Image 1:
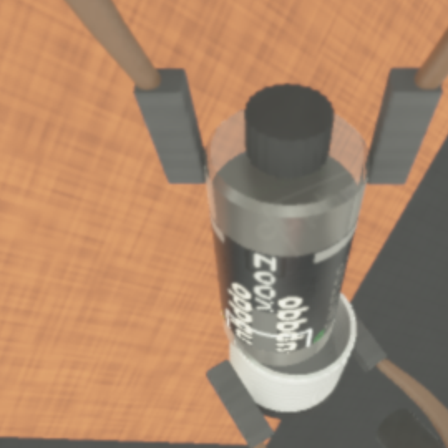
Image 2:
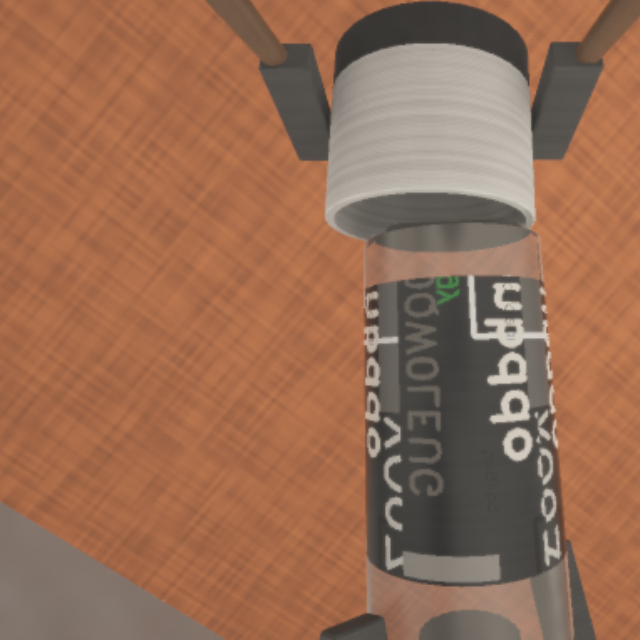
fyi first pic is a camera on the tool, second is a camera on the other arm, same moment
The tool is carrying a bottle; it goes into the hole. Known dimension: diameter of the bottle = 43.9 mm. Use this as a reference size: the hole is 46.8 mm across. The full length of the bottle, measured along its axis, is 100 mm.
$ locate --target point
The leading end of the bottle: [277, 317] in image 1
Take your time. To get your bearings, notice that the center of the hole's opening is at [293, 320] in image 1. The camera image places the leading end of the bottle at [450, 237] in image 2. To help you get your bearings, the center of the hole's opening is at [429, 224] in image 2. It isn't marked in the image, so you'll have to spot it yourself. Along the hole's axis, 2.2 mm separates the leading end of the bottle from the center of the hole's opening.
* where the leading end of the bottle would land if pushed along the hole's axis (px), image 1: [277, 319]
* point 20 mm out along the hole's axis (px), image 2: [429, 305]
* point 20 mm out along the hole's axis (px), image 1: [299, 294]
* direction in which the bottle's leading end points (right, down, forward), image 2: [-0.03, -0.97, 0.22]
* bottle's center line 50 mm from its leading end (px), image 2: [460, 447]
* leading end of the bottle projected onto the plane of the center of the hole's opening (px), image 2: [450, 228]
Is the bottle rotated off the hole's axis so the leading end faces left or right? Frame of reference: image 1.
right
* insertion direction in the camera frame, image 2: [0.01, -0.97, 0.25]
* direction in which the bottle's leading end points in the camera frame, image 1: [-0.02, 0.58, 0.81]
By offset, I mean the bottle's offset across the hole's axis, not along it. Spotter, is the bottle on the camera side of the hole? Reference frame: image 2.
No
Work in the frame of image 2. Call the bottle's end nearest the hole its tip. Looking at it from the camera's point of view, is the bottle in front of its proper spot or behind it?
behind
